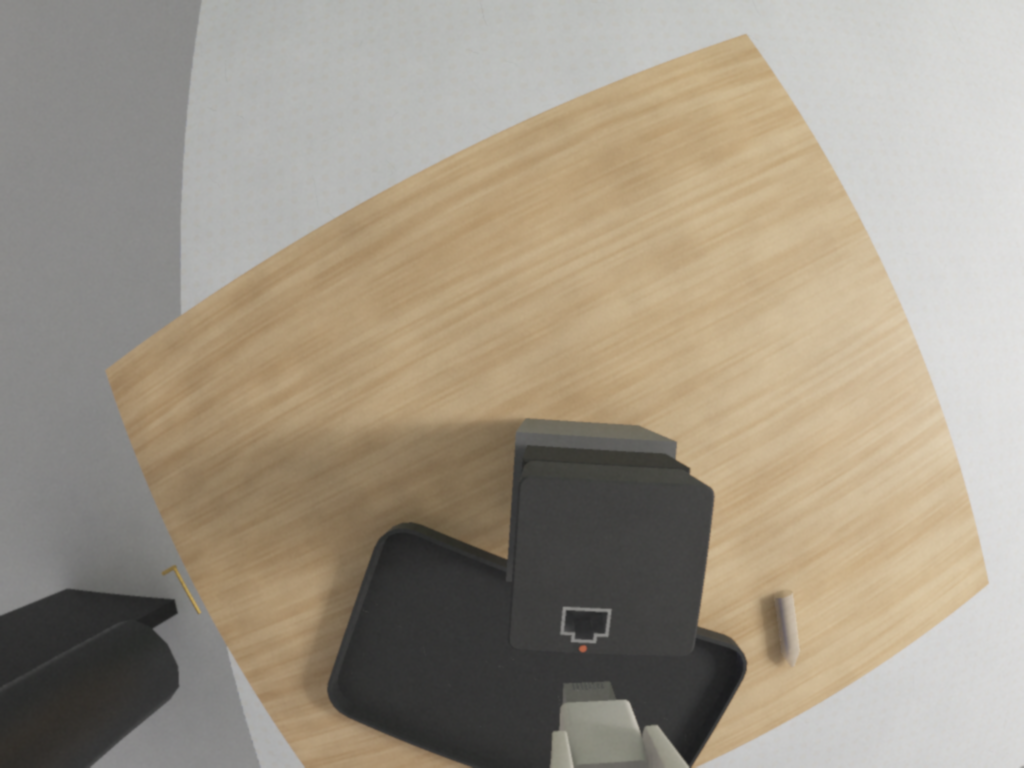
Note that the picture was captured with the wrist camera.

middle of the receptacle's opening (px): (585, 622)
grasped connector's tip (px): (586, 693)
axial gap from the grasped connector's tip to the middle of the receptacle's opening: 26.9 mm
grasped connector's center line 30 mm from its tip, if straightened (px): (594, 762)
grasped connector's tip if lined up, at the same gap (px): (592, 663)
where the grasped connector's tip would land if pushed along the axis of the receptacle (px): (581, 648)
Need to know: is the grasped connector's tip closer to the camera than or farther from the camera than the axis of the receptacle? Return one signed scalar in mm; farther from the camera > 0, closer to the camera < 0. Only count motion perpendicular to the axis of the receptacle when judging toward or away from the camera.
8.3
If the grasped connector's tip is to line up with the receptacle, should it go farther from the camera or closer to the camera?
closer
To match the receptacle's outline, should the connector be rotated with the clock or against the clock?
with
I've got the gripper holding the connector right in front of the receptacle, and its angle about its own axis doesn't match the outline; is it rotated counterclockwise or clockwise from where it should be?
It's rotated 4° counterclockwise from where it should be.
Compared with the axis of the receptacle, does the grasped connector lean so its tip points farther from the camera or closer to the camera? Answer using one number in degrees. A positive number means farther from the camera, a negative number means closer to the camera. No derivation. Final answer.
-1
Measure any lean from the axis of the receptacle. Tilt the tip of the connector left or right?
Right
